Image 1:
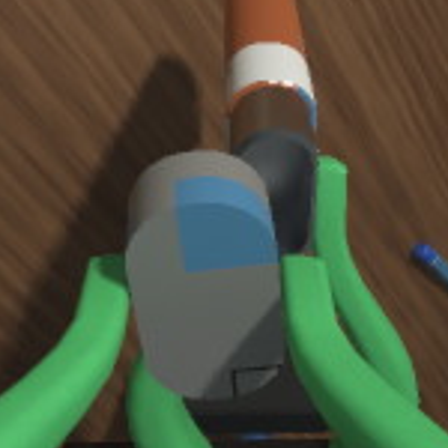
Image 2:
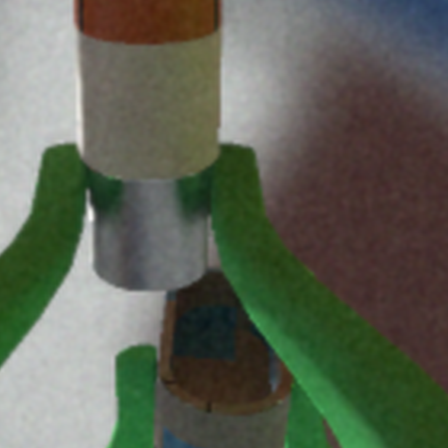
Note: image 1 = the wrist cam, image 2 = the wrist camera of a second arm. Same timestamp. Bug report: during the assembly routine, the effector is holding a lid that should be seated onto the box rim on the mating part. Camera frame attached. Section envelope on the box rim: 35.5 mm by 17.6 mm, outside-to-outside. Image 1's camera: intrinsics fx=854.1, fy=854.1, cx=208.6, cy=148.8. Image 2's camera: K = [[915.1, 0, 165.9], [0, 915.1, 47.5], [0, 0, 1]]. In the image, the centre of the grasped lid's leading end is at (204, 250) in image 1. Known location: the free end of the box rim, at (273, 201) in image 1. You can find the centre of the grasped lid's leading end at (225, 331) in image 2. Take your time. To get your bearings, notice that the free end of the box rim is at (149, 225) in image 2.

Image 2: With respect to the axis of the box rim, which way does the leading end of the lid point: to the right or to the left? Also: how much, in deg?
3° right
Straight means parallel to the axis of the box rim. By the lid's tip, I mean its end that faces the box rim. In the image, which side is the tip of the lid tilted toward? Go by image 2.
Right
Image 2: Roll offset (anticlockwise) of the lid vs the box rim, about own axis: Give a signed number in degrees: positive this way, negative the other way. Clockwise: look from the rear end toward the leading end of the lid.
6
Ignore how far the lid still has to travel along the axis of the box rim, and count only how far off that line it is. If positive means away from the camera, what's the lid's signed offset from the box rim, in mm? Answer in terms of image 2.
+11 mm
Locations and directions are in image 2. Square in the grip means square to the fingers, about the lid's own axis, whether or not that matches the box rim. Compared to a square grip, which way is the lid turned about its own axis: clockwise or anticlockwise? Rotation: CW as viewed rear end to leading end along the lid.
Anticlockwise
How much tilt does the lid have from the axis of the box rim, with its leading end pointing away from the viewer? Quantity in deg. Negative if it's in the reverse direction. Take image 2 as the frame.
0
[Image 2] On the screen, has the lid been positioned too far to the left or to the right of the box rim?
It has been positioned too far to the right.
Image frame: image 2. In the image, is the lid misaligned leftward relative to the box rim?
No
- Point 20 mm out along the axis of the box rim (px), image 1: (279, 262)
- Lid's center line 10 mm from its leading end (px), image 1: (207, 288)
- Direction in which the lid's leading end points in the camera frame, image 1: [-0.04, -0.52, 0.85]
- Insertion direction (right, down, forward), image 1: [0.01, -0.52, 0.85]
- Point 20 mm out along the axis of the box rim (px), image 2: (150, 327)
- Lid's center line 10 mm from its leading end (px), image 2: (221, 376)
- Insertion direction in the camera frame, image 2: [0.00, -0.93, -0.36]
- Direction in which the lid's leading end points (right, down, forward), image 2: [0.05, -0.93, -0.35]
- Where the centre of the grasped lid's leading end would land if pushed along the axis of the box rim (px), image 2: (229, 193)
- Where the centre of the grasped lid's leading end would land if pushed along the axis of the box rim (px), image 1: (207, 162)
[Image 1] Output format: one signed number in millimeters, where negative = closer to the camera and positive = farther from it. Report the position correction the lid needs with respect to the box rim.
10
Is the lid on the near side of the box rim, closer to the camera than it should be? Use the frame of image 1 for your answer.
Yes
